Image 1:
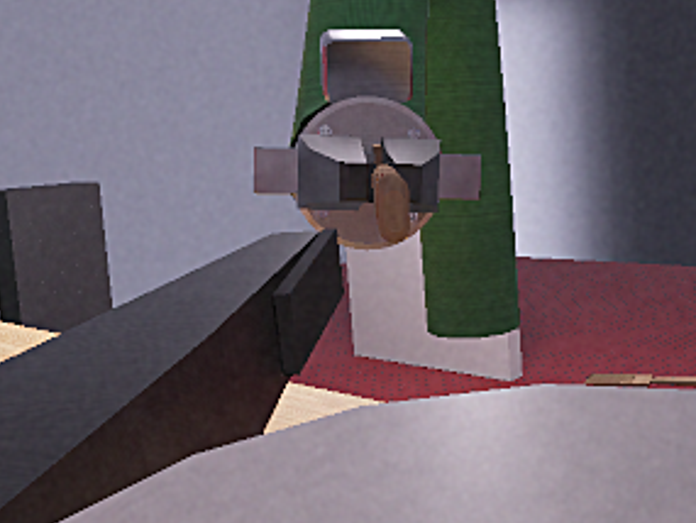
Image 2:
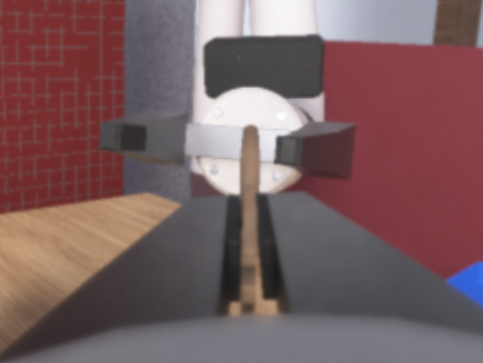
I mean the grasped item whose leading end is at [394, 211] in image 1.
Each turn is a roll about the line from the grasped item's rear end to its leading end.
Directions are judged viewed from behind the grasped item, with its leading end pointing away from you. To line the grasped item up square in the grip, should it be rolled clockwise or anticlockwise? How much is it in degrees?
4° anticlockwise
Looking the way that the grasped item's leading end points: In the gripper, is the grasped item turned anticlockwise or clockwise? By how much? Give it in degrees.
4° clockwise
